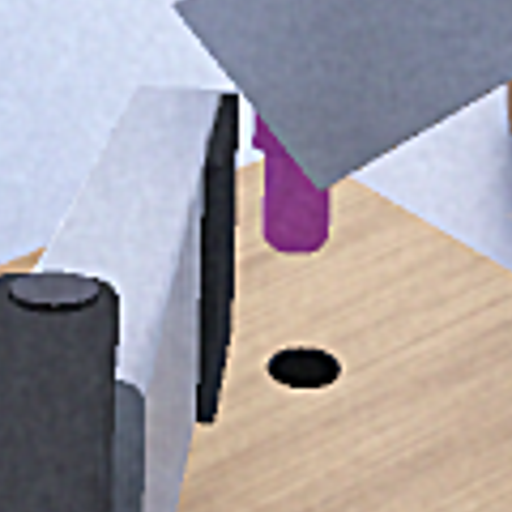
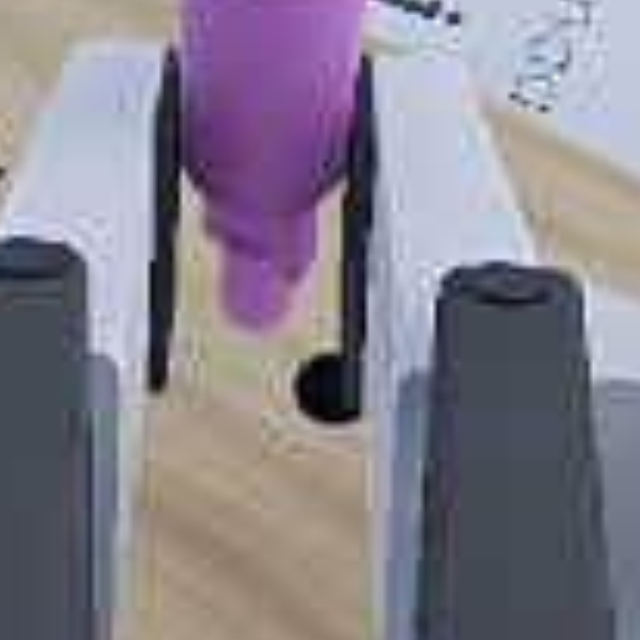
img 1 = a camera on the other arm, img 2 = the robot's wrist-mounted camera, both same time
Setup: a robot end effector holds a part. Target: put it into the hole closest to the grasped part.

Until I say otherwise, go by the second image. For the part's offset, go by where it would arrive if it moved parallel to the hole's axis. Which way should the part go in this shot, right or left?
It should go right.

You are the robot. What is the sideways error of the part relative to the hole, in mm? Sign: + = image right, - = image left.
-6 mm

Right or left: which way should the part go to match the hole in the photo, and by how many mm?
Right, 6 mm

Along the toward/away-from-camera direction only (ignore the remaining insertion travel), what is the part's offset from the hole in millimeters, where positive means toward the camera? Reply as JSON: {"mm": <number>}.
{"mm": 1}

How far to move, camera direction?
1 mm away from the camera.

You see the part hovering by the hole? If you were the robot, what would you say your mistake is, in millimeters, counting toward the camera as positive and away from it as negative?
+1 mm
